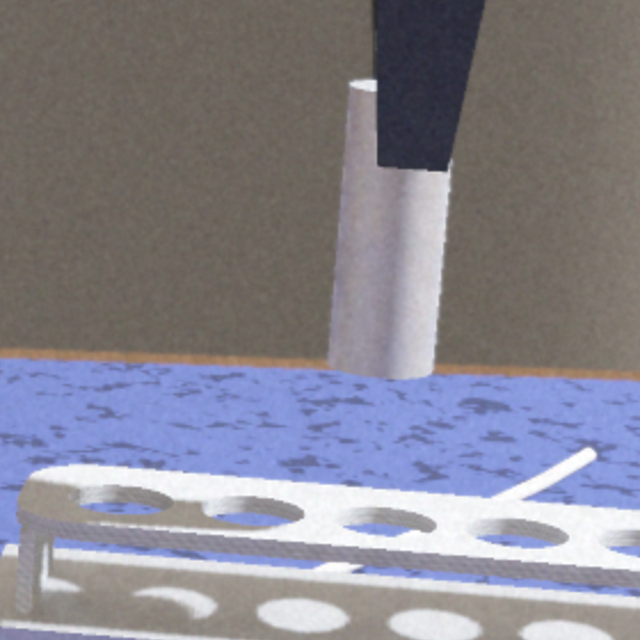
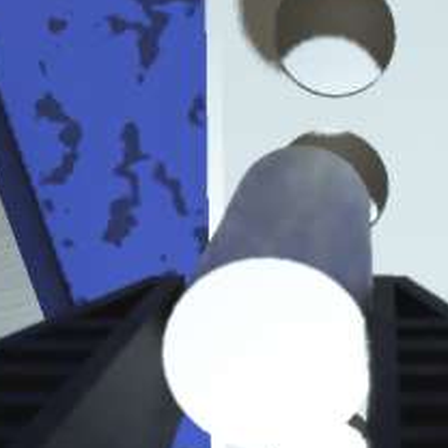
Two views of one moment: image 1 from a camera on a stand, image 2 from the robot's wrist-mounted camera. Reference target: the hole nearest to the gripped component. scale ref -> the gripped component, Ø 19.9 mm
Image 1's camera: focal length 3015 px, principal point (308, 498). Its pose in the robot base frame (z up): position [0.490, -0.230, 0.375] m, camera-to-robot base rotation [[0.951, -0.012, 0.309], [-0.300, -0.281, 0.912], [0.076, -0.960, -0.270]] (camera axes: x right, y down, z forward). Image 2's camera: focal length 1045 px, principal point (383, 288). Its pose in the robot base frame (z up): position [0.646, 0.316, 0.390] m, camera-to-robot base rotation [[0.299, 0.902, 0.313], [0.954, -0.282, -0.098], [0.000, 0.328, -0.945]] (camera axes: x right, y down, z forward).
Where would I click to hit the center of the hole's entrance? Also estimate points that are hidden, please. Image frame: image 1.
(384, 521)

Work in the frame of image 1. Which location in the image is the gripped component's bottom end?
(380, 366)

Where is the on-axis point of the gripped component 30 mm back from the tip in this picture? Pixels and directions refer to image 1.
(393, 210)

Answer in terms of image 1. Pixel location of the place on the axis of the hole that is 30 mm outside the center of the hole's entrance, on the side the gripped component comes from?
(397, 370)

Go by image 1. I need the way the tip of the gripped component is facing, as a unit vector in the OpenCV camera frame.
[-0.08, 0.96, 0.26]

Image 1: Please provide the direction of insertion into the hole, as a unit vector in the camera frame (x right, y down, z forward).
[-0.08, 0.96, 0.27]

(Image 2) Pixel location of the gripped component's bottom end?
(302, 213)

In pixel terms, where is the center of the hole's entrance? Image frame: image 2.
(330, 187)

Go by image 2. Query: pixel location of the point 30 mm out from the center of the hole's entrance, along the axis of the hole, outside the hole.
(320, 235)

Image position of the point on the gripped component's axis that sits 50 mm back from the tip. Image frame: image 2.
(271, 346)

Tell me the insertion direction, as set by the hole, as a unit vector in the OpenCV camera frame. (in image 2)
[0.00, -0.33, 0.94]

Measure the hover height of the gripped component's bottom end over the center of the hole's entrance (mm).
31.1 mm

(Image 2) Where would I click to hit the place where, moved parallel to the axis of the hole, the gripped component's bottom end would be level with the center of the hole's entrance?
(315, 166)

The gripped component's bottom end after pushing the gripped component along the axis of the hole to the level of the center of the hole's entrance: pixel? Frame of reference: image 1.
(366, 523)

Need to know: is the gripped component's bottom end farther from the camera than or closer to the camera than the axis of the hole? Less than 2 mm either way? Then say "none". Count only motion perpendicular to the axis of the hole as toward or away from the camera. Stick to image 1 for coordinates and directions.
Closer

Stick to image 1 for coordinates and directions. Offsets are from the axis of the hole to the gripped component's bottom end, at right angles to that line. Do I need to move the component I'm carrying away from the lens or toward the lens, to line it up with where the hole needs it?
I need to move it away from the lens.

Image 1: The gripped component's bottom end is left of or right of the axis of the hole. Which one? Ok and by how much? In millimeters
Left, 3.4 mm

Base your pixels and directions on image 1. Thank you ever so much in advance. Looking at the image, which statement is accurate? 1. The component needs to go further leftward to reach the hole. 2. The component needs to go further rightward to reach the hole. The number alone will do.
2

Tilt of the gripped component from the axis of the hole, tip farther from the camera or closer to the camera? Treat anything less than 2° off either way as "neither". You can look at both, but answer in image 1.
neither

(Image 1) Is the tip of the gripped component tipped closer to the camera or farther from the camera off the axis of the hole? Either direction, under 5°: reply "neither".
neither
